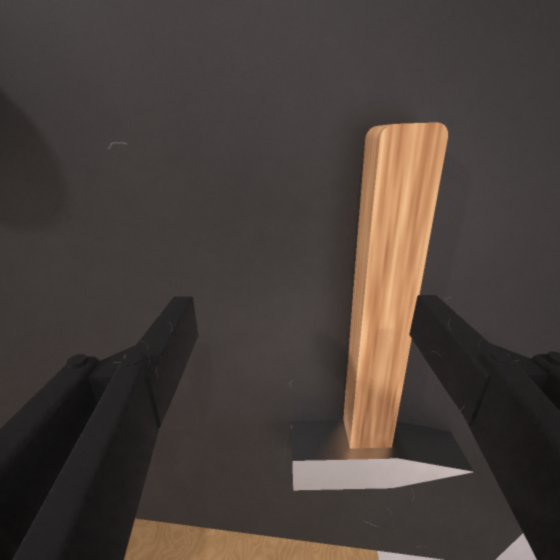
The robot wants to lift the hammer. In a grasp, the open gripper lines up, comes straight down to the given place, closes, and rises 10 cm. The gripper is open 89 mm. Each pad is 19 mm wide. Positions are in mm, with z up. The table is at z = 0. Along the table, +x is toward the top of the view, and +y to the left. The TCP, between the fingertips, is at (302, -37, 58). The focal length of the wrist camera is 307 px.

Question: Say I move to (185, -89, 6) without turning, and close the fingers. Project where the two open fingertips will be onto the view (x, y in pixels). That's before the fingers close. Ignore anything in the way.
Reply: (303, 417) and (426, 416)

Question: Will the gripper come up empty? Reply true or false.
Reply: false

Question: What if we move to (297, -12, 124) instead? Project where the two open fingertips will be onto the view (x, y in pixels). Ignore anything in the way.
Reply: (8, 500) and (412, 498)

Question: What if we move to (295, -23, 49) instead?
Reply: (170, 320) and (370, 319)

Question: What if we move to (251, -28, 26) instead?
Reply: (203, 363) and (358, 362)

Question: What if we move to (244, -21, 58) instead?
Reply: (176, 417) and (358, 416)
